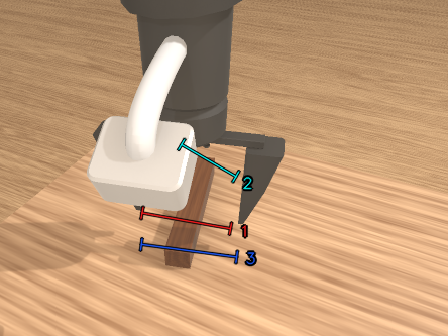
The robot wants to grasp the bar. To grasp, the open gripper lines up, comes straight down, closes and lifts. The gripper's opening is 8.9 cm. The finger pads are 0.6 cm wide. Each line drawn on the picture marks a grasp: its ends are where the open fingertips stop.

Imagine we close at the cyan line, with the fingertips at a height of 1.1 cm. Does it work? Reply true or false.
false
